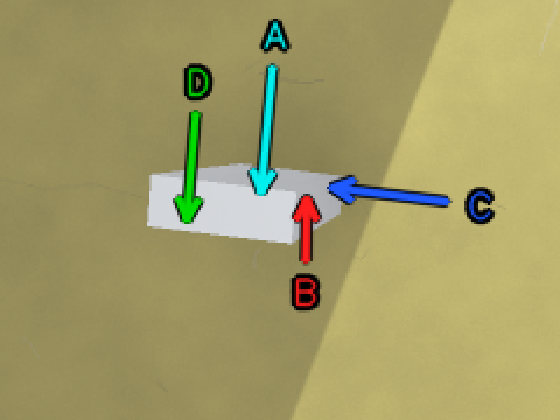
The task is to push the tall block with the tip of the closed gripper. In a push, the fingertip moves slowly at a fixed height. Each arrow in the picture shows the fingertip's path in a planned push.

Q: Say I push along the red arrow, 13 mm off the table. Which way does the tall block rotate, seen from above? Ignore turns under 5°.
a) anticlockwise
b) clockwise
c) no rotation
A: a
